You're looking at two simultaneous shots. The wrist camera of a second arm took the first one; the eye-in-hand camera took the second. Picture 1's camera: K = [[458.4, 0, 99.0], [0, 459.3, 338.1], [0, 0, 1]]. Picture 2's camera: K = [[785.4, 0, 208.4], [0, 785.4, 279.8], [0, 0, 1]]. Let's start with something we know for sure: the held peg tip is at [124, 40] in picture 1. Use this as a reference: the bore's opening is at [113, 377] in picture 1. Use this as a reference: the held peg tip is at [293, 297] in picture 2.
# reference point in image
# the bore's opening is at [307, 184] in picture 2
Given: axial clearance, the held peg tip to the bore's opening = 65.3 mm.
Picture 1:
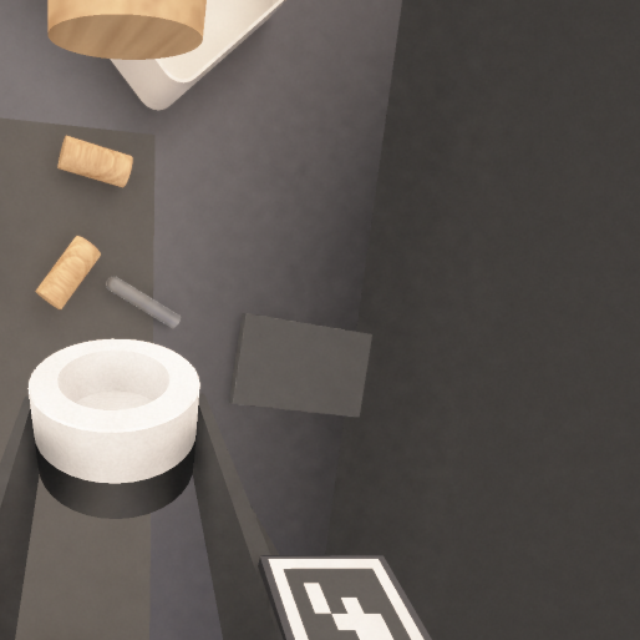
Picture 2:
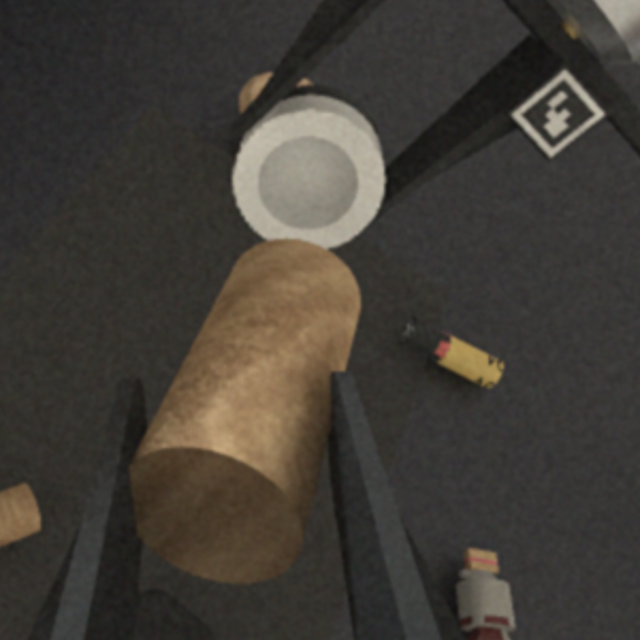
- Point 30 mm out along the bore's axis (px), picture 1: [110, 250]
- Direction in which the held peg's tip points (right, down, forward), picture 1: [-0.04, 0.94, 0.33]
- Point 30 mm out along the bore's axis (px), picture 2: [303, 234]
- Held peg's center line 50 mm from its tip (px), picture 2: [217, 495]
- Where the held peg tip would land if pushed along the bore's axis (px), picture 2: [306, 169]
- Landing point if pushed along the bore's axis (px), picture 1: [127, 382]
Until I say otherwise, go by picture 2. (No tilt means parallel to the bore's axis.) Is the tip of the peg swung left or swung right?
It's swung right.
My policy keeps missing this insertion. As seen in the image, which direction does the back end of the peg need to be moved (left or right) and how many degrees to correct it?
Right, 9 degrees
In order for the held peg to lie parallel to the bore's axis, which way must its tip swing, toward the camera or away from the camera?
Away
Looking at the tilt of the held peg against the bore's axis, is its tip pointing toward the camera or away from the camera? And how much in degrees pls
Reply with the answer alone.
Toward, 3°
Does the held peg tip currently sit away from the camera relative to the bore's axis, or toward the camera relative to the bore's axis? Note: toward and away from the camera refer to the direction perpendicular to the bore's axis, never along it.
Toward
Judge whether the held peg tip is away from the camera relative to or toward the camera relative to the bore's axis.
Toward
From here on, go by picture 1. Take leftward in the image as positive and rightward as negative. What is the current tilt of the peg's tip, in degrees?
4°
